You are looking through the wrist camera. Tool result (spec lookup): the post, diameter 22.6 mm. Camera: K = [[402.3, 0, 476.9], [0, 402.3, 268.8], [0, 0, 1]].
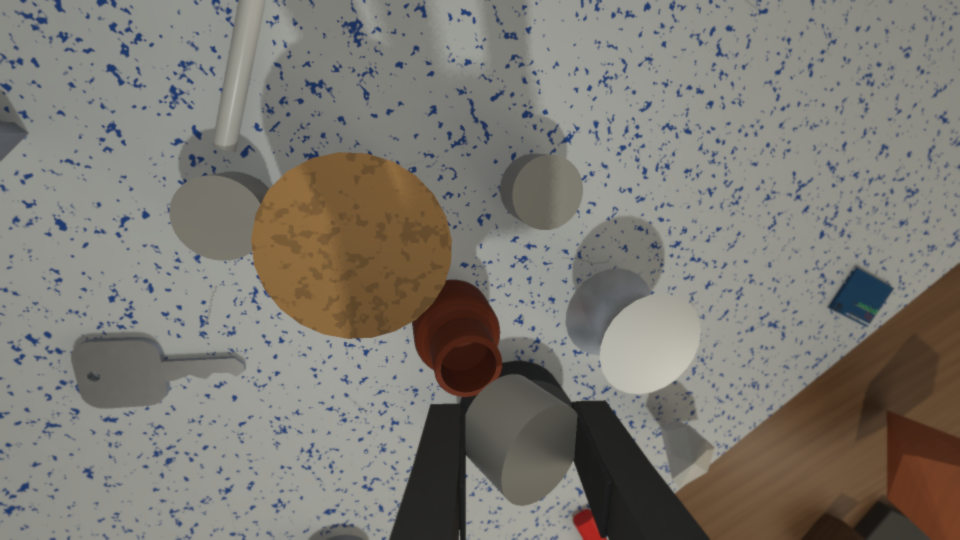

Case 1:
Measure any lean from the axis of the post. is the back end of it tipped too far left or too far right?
right
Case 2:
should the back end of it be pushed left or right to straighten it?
left
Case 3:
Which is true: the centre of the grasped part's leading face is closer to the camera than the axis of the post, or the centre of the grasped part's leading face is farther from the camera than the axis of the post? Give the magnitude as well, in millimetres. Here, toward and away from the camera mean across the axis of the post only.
Farther, 4.9 mm
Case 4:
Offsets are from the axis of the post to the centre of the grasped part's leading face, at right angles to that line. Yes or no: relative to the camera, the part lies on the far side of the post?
Yes
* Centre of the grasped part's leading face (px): x=500, y=418
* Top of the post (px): x=469, y=367
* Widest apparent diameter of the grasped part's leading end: 98 px
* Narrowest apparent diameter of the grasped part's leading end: 62 px
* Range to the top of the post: 13.5 cm
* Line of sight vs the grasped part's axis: 51.0°
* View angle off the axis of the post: 32.8°
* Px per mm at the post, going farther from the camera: 2.6
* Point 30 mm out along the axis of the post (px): x=490, y=429
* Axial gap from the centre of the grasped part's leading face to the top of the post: 22.0 mm
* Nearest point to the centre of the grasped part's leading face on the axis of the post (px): x=483, y=409
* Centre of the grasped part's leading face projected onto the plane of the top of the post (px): x=483, y=375
